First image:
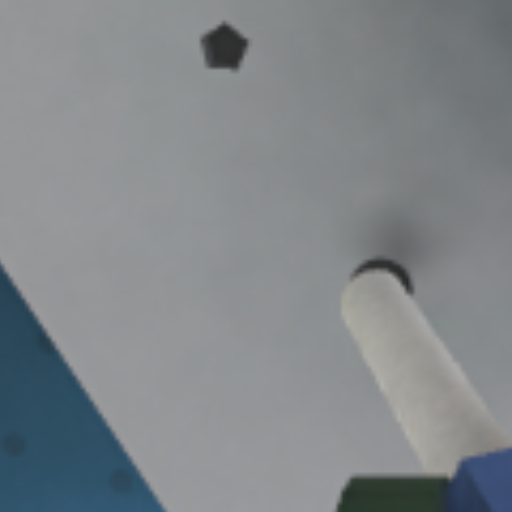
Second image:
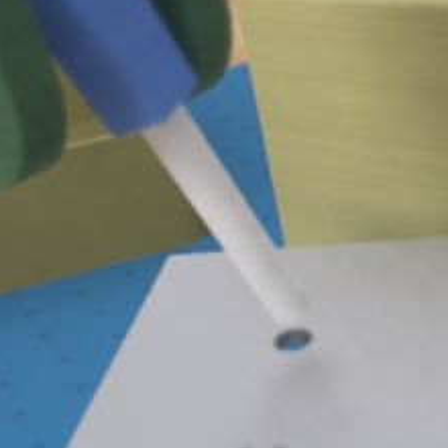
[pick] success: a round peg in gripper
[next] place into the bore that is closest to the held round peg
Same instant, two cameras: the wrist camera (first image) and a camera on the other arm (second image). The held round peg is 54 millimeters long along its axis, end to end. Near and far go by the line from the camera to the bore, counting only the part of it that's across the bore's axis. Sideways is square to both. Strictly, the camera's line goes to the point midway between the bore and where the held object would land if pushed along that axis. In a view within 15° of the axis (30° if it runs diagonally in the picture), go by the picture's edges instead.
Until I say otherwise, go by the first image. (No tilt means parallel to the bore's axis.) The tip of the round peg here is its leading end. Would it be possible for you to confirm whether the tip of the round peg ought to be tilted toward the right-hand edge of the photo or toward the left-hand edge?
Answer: It ought to be tilted toward the right-hand edge.
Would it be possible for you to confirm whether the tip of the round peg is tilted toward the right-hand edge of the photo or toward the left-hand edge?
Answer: It is tilted toward the left-hand edge.
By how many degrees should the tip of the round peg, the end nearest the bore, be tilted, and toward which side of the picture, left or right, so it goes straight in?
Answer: 20° to the right
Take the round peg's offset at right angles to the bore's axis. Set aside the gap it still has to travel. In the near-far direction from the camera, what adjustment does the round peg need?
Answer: Move it farther from the camera.
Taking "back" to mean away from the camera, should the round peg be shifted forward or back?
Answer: back
